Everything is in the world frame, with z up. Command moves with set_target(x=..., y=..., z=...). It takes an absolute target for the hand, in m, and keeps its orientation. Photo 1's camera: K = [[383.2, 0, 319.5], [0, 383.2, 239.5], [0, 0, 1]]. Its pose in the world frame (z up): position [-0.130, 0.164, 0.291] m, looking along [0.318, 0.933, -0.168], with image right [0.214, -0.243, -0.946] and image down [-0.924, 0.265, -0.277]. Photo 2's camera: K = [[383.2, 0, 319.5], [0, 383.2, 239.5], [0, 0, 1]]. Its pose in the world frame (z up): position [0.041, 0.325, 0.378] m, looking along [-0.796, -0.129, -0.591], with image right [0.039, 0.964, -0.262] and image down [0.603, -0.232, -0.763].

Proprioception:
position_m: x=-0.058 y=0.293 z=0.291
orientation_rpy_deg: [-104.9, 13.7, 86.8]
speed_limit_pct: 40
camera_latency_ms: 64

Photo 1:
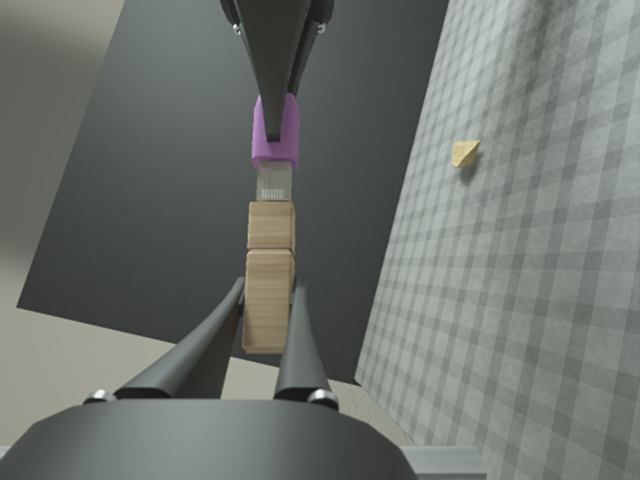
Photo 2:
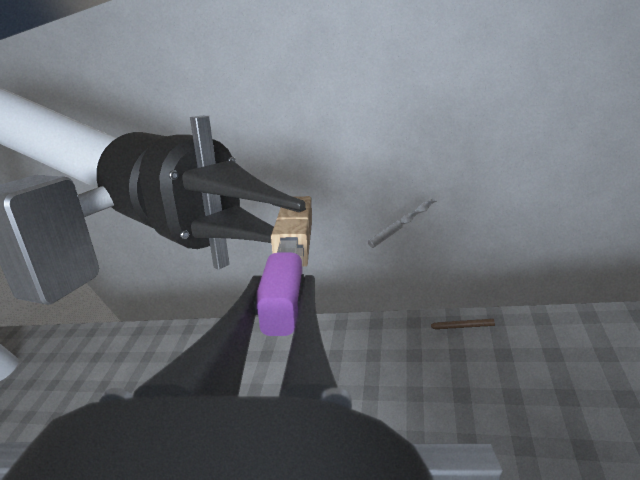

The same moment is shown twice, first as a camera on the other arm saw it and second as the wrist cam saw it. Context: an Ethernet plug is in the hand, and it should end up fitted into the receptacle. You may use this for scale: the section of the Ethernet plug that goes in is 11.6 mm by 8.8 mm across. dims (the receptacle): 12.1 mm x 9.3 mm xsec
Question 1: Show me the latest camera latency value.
64 ms
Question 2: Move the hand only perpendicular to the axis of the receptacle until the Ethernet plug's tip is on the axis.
set_target(x=-0.058, y=0.293, z=0.291)
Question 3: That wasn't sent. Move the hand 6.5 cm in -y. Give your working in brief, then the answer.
Now at x=-0.058 y=0.293 z=0.291
Move by x=0.000 y=-0.065 z=0.000
x: -0.058 + 0.000 = -0.058
y: 0.293 - 0.065 = 0.228
z: 0.291 + 0.000 = 0.291
So: set_target(x=-0.058, y=0.228, z=0.291)
